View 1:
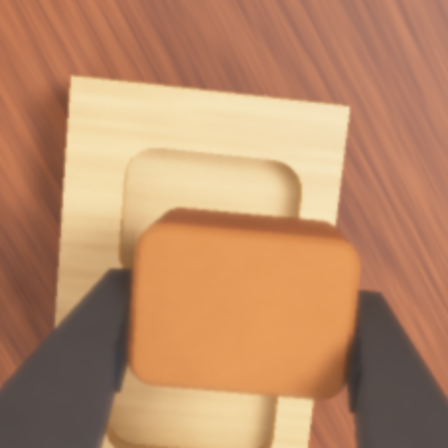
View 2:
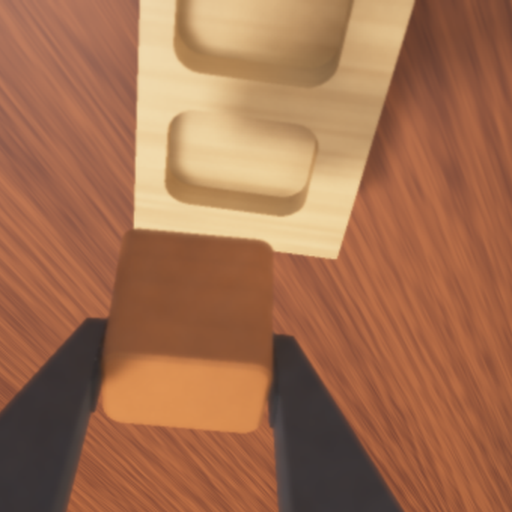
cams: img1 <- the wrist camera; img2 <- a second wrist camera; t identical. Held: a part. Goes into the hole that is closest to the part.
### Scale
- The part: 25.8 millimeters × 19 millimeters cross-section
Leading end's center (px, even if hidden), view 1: [245, 281]
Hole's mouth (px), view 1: [210, 223]
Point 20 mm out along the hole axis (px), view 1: [209, 240]
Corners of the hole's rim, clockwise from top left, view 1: [126, 144], [305, 163], [290, 298], [115, 281]
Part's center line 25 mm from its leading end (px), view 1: [243, 311]
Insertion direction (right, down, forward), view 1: [-0.04, -0.23, 0.97]
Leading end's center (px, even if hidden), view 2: [195, 269]
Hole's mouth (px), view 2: [239, 166]
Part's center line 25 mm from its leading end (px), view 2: [185, 386]
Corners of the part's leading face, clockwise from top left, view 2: [125, 227], [271, 240], [258, 308], [126, 296]
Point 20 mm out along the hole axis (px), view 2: [231, 231]
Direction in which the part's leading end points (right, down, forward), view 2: [0.06, -0.80, 0.60]
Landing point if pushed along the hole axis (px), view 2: [213, 150]
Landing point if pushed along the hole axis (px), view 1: [240, 243]
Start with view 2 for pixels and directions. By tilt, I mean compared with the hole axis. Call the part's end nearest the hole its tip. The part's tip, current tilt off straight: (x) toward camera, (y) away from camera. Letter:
x
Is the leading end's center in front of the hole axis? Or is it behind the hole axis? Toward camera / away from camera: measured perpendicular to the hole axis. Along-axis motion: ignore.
In front
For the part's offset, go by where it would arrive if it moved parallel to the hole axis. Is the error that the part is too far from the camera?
No
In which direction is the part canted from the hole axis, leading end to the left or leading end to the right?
Left
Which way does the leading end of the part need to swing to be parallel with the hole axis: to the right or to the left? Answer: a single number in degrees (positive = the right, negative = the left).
3
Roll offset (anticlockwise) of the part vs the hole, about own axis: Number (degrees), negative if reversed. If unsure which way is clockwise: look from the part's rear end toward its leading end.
1
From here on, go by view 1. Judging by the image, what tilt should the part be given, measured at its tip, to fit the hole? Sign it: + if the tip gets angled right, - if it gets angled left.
-2°
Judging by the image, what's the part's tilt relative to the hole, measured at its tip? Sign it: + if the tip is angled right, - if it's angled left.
2°
